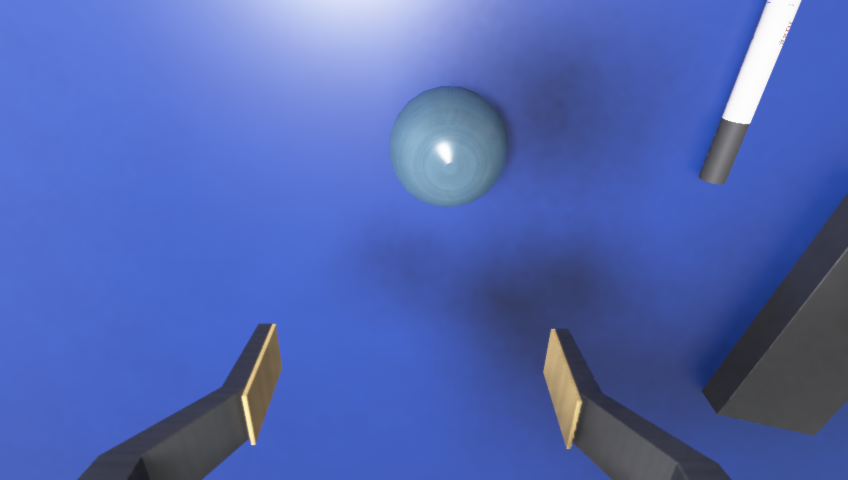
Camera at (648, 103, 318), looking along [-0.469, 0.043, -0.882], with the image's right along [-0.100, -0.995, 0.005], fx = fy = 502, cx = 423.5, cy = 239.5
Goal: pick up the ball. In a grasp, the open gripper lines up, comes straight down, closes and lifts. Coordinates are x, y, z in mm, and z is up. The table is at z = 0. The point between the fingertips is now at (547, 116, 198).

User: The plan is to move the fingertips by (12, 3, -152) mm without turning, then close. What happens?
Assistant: A finger hits the ball on the way in.

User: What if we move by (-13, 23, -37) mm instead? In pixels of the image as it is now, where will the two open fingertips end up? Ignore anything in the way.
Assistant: (252, 314) and (464, 318)

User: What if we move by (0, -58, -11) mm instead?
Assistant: (465, 308) and (718, 312)
